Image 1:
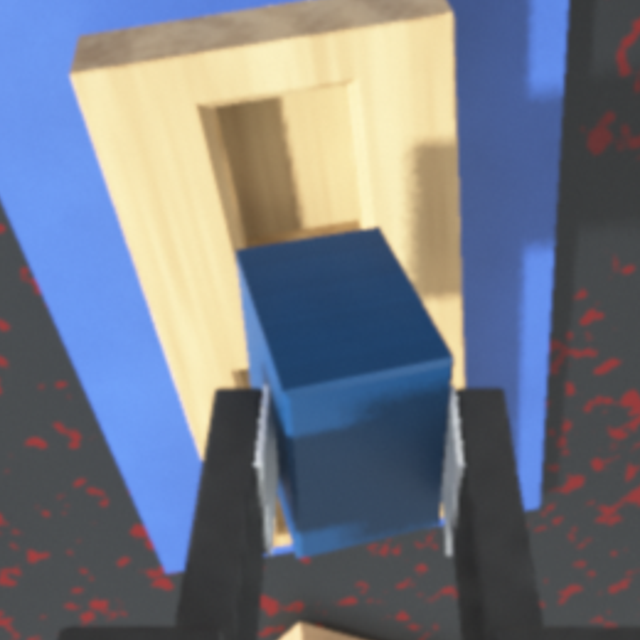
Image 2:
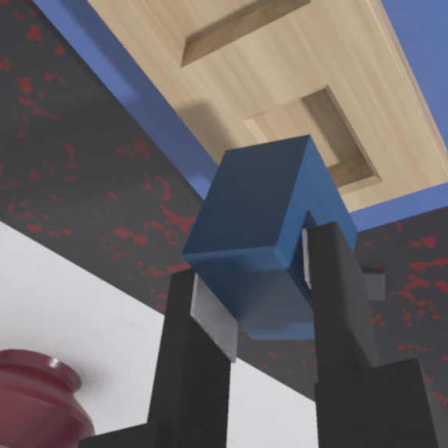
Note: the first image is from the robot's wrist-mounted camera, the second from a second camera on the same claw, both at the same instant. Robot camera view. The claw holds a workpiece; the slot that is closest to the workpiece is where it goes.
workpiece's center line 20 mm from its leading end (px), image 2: (277, 247)
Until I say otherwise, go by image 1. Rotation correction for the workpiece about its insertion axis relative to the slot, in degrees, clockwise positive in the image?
-6
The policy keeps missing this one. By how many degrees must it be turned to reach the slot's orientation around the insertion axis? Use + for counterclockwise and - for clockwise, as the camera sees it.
6°
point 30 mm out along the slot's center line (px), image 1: (309, 284)
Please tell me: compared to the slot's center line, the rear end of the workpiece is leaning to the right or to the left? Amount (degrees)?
9 degrees right
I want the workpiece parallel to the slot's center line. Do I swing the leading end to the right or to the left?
right
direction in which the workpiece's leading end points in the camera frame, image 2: [0.24, -0.76, 0.60]
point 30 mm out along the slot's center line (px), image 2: (308, 219)
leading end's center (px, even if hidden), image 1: (311, 321)
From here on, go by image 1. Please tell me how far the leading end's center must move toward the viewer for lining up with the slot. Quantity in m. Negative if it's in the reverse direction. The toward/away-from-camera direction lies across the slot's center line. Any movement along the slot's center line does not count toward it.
+0.0098
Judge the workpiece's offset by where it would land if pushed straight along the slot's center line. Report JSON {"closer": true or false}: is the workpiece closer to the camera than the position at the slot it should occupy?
{"closer": false}
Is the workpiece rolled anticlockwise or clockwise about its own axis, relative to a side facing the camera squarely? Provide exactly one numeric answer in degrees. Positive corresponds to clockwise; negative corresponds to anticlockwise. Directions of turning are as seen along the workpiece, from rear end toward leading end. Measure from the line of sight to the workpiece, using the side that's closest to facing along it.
+15
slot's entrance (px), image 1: (294, 190)
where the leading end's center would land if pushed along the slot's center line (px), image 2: (302, 127)
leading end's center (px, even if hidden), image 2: (294, 189)
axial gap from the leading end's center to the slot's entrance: 0.0278 m
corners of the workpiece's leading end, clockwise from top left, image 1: (239, 250), (373, 228), (372, 381), (256, 405)
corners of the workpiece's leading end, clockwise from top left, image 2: (230, 149), (309, 134), (354, 226), (283, 233)
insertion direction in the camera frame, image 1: [-0.14, -0.67, 0.73]
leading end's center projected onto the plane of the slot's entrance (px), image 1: (298, 233)
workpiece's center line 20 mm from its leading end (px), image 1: (342, 396)
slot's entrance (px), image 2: (315, 151)
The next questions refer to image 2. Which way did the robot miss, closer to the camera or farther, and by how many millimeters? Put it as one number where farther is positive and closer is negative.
-8.7 mm
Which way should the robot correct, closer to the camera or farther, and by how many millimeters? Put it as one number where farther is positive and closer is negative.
+8.7 mm
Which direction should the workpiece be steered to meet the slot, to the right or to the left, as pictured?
It should be steered to the right.
